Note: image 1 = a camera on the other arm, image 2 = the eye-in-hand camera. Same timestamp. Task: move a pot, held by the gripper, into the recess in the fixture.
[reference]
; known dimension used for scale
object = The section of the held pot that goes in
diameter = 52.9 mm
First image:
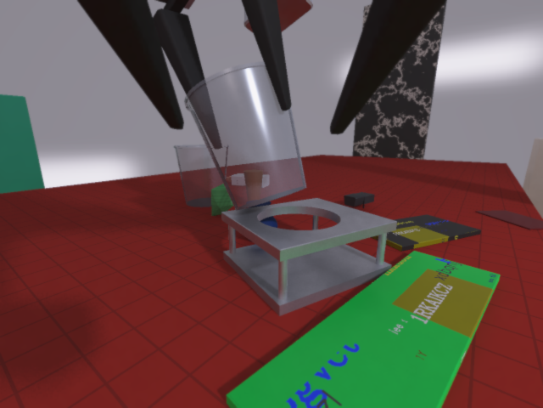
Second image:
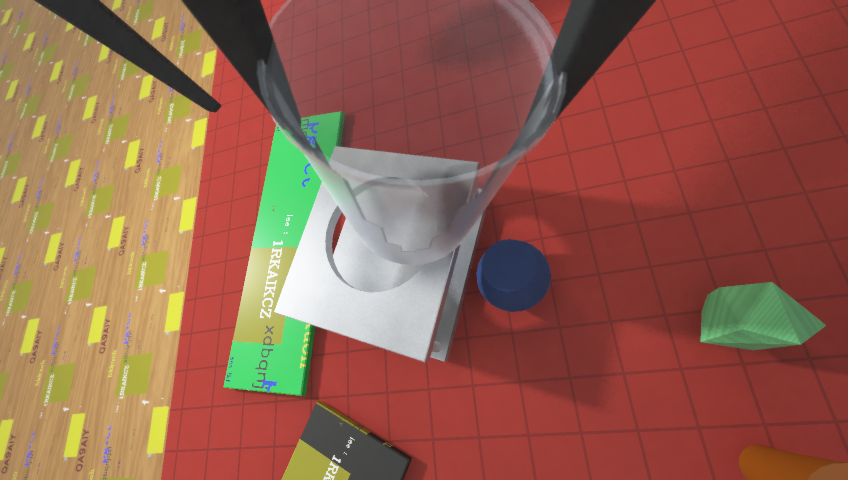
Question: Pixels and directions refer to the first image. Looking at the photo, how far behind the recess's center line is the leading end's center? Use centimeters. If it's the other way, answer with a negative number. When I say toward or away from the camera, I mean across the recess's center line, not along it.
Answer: +0.9

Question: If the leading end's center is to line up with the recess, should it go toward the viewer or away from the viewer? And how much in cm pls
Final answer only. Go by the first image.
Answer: 0.9 cm toward

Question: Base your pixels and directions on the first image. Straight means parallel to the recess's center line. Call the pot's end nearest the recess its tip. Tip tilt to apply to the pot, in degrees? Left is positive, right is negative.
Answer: +18°

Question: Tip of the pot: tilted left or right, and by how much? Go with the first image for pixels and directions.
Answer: Right by 18°

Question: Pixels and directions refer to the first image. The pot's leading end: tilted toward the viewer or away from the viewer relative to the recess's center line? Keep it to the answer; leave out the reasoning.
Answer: Toward
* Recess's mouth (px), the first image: [298, 216]
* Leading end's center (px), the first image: [271, 198]
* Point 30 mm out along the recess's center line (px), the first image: [299, 173]
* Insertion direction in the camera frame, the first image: [0.00, 0.97, 0.26]
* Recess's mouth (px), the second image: [378, 231]
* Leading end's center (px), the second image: [412, 207]
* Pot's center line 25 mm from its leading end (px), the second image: [412, 175]
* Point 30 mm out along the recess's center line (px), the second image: [347, 208]
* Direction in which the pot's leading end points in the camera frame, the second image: [-0.05, 0.39, 0.92]
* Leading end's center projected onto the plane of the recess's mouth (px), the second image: [419, 215]
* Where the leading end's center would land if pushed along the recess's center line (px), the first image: [270, 212]

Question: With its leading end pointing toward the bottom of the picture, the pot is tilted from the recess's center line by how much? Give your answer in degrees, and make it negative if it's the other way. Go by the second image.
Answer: +5

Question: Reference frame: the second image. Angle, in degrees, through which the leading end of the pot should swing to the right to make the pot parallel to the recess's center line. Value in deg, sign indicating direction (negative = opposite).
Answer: +20

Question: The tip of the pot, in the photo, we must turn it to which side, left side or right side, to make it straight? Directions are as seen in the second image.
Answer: right
